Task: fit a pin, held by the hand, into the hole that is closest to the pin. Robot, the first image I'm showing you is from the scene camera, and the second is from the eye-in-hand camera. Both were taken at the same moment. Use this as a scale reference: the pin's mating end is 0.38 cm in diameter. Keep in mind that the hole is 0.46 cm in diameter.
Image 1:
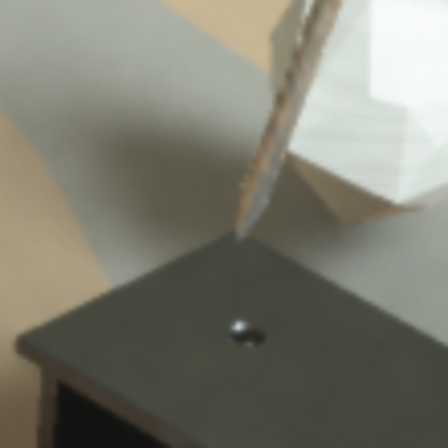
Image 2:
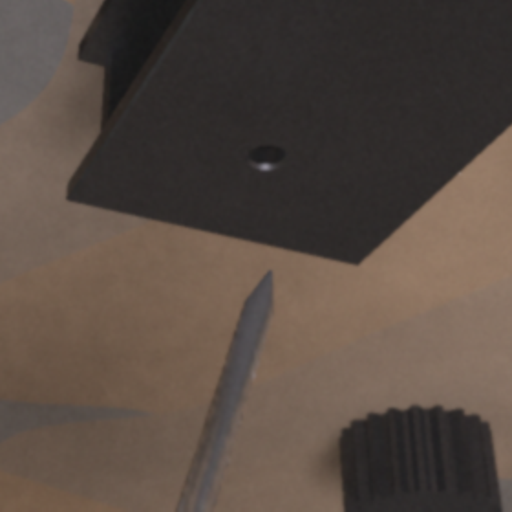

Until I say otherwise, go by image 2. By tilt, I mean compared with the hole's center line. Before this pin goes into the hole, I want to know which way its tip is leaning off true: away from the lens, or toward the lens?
Away from the lens
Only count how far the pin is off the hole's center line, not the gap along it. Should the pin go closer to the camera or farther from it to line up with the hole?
Closer
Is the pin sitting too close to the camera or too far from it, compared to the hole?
Too far
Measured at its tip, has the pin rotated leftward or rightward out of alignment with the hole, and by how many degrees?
Rightward, 15°
